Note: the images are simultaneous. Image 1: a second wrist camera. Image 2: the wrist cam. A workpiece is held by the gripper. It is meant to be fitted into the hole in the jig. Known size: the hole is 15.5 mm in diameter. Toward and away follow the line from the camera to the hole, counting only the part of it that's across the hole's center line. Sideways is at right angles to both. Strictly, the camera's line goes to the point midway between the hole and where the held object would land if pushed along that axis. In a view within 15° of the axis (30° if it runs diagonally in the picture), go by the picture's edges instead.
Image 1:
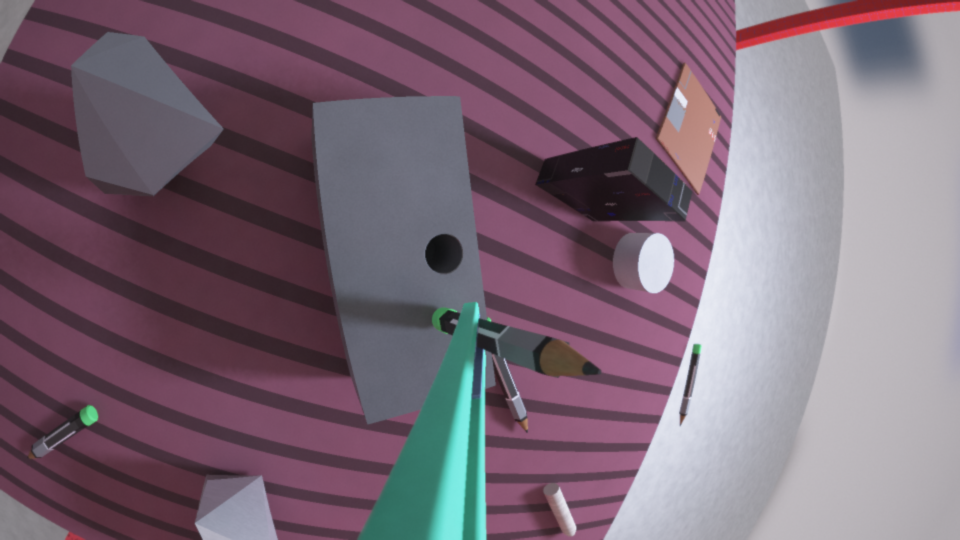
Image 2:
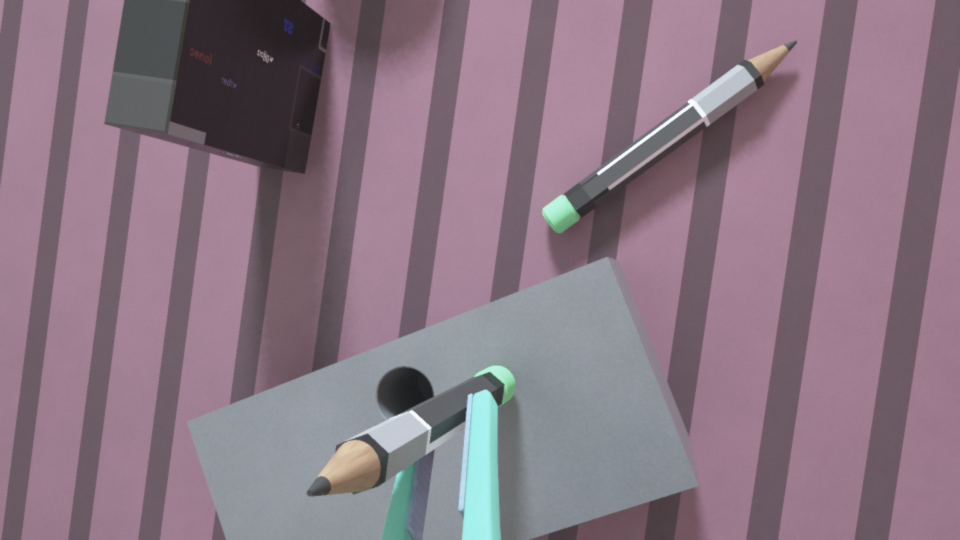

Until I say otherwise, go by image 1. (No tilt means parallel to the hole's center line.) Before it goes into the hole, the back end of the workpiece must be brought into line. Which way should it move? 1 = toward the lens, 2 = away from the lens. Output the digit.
2
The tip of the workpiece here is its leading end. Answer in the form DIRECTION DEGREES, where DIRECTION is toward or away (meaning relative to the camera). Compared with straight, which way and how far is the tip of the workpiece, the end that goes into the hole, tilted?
away 3
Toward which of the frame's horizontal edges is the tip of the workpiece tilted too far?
Toward the bottom edge
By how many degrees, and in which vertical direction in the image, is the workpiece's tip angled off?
5° down
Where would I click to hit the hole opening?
(444, 253)
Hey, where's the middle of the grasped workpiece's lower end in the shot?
(442, 319)
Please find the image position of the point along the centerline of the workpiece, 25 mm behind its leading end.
(467, 327)
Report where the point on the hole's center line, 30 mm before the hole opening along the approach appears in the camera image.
(477, 259)
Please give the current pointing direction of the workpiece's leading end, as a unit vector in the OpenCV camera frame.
[-0.44, 0.01, 0.90]
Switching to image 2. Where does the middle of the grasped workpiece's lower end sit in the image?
(498, 384)
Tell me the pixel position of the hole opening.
(404, 397)
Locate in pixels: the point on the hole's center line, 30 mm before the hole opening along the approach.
(360, 417)
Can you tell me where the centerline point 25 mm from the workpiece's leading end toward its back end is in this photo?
(464, 403)
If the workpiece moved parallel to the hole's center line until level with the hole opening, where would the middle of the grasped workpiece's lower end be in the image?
(499, 383)
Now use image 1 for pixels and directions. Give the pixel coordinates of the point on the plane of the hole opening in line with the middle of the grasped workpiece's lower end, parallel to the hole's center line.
(441, 318)
